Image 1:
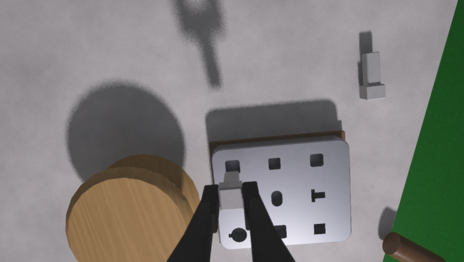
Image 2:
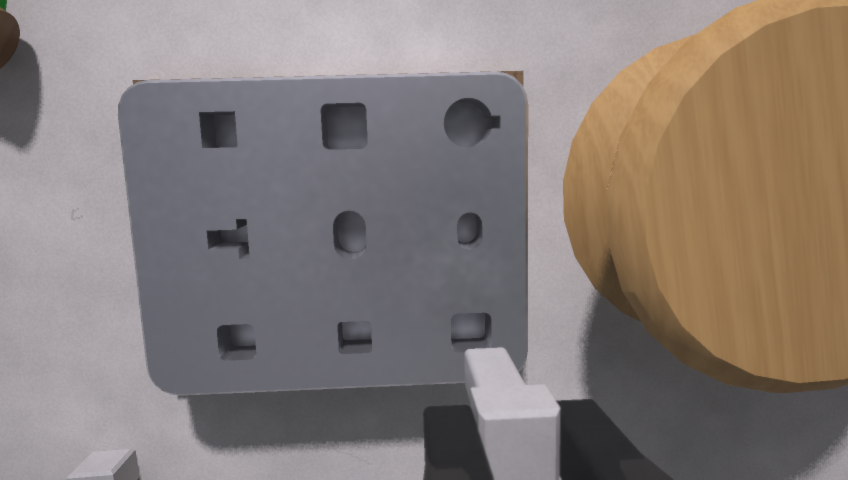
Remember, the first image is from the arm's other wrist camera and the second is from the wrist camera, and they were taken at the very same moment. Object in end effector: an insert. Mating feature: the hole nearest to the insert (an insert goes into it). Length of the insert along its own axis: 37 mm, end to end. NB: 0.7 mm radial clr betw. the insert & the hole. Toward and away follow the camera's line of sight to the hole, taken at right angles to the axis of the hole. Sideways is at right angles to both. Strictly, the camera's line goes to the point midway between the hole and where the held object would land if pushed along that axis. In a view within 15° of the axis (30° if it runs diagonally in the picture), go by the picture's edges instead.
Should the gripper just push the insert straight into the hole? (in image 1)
Yes. It's lined up and straight, so push it straight in.
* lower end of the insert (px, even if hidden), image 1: (232, 178)
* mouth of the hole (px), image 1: (232, 167)
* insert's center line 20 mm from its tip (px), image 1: (231, 188)
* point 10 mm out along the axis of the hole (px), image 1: (232, 171)
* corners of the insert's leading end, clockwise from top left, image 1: (225, 172), (238, 171), (239, 183), (226, 184)
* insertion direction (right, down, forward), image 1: [0.02, -0.18, 0.98]
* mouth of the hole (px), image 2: (471, 332)
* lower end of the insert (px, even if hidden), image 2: (485, 367)
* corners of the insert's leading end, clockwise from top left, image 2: (465, 350), (504, 348), (505, 385), (466, 387)
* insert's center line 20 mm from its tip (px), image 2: (501, 406)
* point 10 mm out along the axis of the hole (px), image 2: (476, 345)
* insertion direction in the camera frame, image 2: [-0.04, -0.15, 0.99]
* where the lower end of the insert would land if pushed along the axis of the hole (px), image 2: (471, 332)
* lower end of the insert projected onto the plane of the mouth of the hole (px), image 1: (232, 167)

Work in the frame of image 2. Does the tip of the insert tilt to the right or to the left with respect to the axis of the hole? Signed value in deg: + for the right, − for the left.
0
